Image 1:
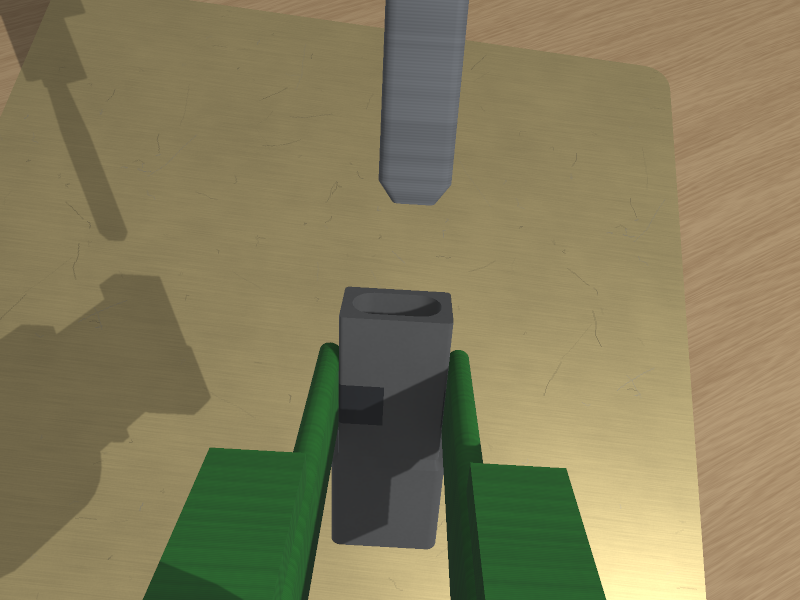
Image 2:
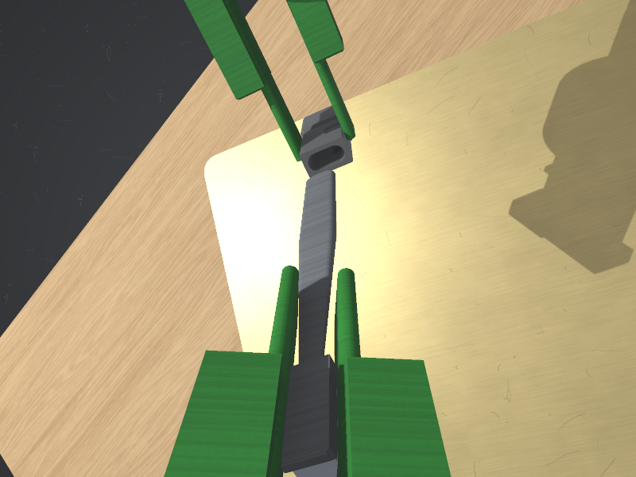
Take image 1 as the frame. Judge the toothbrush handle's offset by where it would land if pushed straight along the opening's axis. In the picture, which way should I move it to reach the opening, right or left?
left
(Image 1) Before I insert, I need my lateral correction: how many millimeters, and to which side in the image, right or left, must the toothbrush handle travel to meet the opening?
2 mm, left
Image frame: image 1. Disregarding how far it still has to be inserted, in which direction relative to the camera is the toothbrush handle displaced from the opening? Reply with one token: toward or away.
toward
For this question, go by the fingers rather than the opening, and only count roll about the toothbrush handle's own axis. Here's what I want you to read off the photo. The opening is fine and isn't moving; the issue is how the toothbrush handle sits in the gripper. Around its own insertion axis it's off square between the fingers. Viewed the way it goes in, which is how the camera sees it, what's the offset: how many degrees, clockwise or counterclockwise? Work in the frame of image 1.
26 degrees counterclockwise
